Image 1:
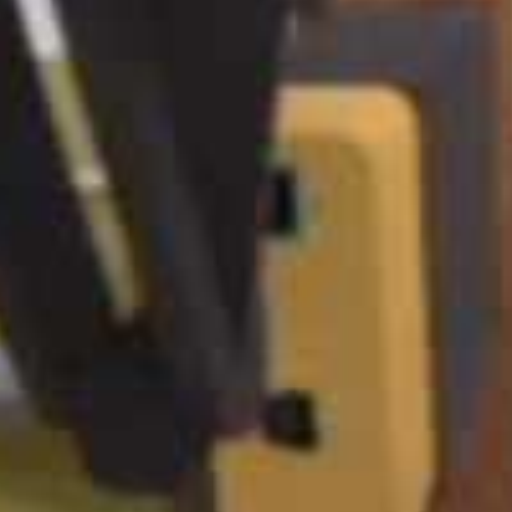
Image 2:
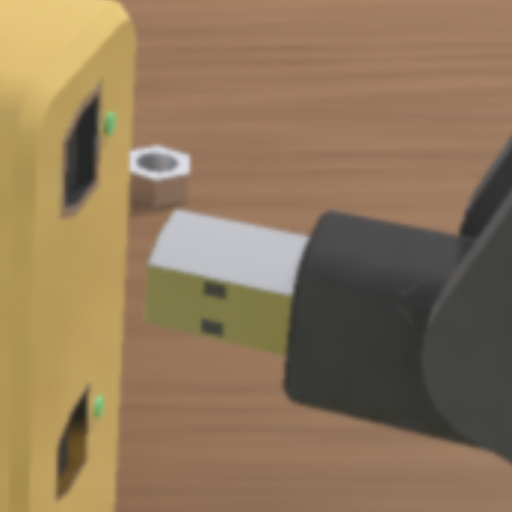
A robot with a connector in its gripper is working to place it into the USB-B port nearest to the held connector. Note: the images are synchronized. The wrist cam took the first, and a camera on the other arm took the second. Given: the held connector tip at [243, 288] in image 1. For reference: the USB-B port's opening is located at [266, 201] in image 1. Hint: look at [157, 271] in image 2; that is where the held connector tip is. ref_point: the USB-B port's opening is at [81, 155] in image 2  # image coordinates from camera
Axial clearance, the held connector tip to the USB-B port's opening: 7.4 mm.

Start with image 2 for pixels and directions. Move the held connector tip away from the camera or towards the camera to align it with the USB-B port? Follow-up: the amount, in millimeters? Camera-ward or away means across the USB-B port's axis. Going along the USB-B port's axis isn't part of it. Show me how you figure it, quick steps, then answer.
Image 2: tip at [157, 271], USB-B port at [81, 155]
Image 1: tip at [243, 288], USB-B port at [266, 201]
Let g be the gap along the axis, d the offset away from image 2's camera, and s the offset downward in image 2
s ≈ 8.1 mm
In image 2 it looks 7.9 mm out along the axis: 0.96 g + 0.29 d - 0.01 s = 7.9
In image 1 it looks 5.1 mm across the axis (right is positive): 0.96 d + 0.27 s = 5.1
Solving: g = 7.4 mm, d = 3.0 mm
Answer: towards, 3.0 mm

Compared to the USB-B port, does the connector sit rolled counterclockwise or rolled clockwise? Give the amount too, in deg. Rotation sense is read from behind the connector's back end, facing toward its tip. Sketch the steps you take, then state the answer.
Across its tip, its midline runs from [155, 312] to [160, 229]
Matched to the USB-B port, that would run from [155, 312] to [160, 229]
So it's rolled about 0°
Answer: 0 deg
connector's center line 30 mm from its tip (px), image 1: [156, 399]
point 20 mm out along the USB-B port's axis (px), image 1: [214, 257]
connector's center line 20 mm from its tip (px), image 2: [407, 326]
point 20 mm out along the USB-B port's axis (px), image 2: [324, 203]
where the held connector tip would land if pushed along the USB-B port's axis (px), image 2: [72, 252]
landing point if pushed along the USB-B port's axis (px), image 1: [260, 267]
